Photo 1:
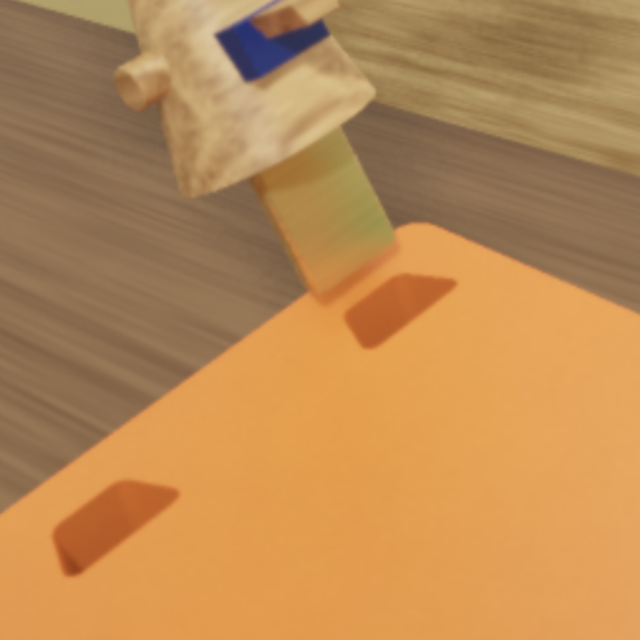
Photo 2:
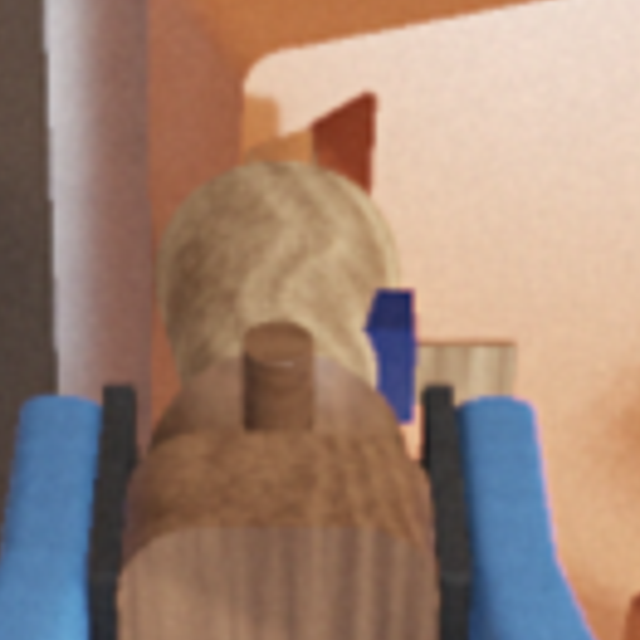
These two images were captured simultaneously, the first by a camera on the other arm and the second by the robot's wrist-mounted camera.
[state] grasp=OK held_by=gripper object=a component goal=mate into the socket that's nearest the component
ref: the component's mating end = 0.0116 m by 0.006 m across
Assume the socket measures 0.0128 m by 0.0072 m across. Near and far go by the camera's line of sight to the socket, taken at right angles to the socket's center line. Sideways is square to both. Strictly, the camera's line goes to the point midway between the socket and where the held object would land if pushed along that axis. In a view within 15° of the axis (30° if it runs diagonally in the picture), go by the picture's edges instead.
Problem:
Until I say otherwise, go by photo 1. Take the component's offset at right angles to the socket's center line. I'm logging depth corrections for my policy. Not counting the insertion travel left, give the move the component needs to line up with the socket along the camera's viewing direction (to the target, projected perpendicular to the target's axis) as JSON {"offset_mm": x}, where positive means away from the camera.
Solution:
{"offset_mm": -5.5}

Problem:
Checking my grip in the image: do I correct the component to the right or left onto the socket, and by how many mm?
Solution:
Right, 3.8 mm

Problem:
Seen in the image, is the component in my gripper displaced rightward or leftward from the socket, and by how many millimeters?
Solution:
Leftward, 3.8 mm

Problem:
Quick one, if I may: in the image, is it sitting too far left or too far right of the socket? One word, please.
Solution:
left

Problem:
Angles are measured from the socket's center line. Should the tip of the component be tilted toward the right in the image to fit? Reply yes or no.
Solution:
no

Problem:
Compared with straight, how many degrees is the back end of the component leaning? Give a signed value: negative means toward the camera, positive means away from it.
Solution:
+20°

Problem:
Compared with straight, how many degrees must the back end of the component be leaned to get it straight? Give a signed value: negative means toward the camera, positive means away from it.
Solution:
-20°

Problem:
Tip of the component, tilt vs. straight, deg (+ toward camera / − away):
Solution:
20°
